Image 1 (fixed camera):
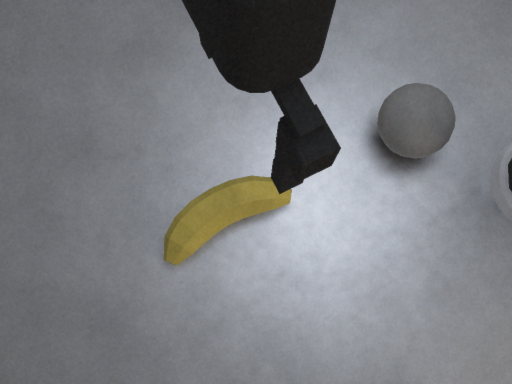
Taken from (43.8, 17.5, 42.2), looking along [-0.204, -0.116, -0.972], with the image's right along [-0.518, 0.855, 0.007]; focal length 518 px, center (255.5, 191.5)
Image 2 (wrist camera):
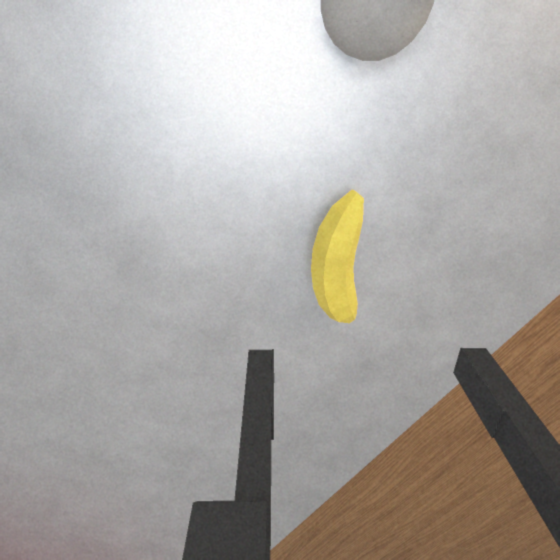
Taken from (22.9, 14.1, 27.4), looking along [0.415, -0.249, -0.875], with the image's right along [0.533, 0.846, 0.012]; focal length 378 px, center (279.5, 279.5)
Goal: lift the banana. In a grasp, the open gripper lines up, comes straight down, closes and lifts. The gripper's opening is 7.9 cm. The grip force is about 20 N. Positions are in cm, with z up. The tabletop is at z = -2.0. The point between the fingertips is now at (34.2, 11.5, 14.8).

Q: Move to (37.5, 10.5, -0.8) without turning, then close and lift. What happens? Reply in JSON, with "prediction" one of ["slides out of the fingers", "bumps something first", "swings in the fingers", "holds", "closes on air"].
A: {"prediction": "holds"}
